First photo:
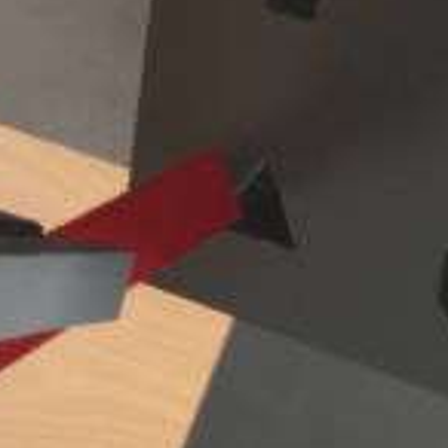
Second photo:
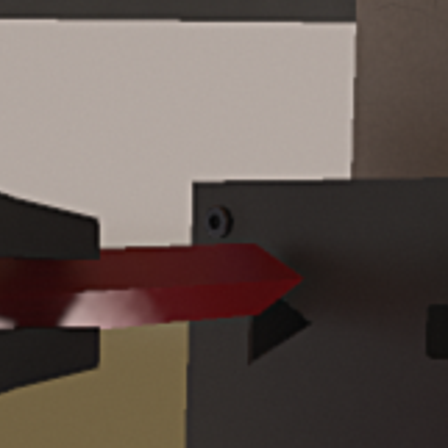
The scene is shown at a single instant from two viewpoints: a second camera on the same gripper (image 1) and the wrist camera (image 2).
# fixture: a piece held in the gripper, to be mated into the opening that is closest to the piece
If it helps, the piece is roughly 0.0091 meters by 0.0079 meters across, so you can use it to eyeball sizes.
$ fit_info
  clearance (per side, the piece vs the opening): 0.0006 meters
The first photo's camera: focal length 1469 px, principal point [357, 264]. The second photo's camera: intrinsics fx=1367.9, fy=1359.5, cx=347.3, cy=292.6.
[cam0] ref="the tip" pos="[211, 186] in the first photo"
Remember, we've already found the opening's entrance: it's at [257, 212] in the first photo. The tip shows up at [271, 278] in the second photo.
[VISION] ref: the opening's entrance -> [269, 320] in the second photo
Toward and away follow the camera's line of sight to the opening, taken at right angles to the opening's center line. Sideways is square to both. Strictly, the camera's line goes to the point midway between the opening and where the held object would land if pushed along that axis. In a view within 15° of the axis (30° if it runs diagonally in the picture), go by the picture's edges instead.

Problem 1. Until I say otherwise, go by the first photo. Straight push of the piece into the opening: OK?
Not yet. Tilt the piece's back end 2.0 degrees toward the top of the picture and 2.1 degrees away from the viewer, pivoting on its tip. Twist it 2.3 degrees clockwise, as seen from its back end. Shift the piece 5.2 mm toward the bottom of the picture and 2.5 mm toward the viewer. Then push it straight in.
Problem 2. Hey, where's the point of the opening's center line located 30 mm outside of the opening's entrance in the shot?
[117, 288]
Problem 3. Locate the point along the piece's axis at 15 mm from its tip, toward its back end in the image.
[148, 222]
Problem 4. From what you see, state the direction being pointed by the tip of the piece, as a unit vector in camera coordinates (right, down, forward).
[0.37, -0.31, 0.88]
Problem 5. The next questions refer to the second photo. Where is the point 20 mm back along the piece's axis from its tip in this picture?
[154, 286]
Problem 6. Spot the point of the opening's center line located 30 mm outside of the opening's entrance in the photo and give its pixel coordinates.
[88, 324]
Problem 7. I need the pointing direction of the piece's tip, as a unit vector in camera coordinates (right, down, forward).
[0.62, -0.05, 0.78]
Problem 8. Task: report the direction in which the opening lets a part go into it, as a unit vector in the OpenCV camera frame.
[0.62, 0.00, 0.79]
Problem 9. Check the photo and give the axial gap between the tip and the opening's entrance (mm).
2.4 mm
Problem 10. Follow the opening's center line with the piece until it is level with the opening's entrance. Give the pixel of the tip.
[284, 278]
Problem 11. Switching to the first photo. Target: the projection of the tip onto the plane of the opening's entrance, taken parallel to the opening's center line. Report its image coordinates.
[221, 181]
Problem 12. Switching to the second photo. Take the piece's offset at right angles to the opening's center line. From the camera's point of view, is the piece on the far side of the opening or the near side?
The near side
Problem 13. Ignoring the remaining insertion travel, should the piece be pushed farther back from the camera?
Yes.
